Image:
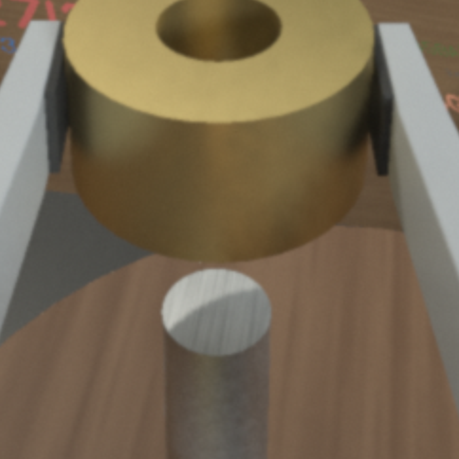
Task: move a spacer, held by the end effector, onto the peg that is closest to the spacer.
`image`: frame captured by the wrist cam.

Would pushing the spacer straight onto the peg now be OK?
Yes. It's lined up and straight, so guide it straight on.
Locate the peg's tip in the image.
(216, 310)
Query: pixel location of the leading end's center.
(219, 155)
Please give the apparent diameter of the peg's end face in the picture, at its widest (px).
109
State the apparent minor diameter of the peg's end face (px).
86
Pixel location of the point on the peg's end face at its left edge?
(162, 310)
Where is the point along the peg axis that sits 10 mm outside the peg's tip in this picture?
(216, 259)
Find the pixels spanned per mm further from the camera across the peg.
5.1
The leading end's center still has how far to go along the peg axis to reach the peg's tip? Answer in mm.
29.2 mm
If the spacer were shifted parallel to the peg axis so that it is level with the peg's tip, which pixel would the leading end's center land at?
(218, 309)
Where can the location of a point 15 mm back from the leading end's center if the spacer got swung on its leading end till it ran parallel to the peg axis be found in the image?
(219, 68)
